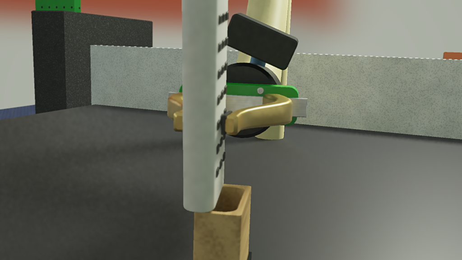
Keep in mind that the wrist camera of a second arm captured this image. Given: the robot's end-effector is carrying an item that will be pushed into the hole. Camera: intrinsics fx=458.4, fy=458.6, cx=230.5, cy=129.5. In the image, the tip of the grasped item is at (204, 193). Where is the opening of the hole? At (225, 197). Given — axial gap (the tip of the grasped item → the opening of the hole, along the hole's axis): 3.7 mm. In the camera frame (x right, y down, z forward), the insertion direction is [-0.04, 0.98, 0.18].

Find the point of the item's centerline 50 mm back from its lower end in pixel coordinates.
(205, 99)
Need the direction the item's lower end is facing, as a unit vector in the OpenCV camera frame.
[-0.03, 0.95, 0.32]
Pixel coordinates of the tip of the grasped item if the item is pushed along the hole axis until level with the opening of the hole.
(204, 200)
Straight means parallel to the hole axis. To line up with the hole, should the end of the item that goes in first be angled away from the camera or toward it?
toward
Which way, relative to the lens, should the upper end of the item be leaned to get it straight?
Away from the lens
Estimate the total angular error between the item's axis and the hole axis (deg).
8 degrees
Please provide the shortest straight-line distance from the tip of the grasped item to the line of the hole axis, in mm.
12 mm
